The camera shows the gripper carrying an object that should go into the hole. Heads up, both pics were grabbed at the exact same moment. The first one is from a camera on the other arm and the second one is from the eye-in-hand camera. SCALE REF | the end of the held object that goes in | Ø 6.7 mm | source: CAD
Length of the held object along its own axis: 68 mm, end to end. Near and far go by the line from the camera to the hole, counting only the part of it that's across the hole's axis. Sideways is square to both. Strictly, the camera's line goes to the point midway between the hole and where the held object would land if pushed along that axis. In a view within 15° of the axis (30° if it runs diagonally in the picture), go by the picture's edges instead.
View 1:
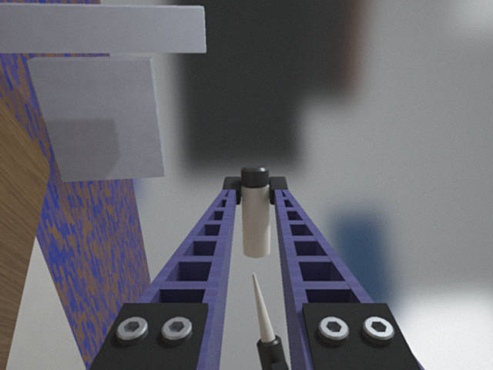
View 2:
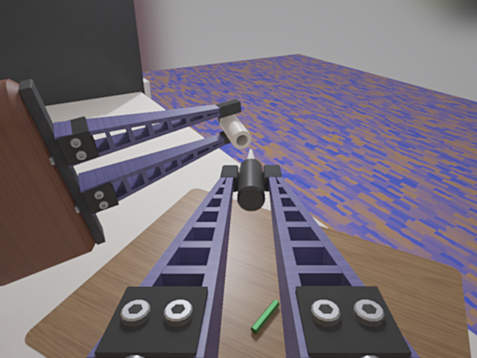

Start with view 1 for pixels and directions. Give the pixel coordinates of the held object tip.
(253, 273)
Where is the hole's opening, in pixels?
(256, 252)
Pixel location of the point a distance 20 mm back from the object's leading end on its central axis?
(262, 315)
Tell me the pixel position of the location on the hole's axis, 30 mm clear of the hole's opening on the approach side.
(257, 309)
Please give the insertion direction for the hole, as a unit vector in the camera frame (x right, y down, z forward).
[-0.02, -0.98, -0.21]
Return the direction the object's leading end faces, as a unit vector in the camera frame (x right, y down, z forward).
[-0.23, -0.97, 0.09]
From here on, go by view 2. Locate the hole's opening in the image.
(242, 140)
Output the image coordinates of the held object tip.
(250, 150)
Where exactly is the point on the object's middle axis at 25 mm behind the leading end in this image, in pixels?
(250, 164)
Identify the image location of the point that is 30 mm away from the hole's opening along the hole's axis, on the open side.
(258, 162)
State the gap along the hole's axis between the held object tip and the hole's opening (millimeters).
12
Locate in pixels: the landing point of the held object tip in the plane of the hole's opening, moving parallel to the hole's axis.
(245, 142)
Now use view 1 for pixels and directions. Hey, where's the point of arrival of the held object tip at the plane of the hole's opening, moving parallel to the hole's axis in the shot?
(252, 251)
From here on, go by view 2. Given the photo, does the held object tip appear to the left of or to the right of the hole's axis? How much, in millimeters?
1 mm right
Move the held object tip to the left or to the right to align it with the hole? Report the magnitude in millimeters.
1 mm left
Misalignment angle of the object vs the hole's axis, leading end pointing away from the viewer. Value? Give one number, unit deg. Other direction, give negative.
19
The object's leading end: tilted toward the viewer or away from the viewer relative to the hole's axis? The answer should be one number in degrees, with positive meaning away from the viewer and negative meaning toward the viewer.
19
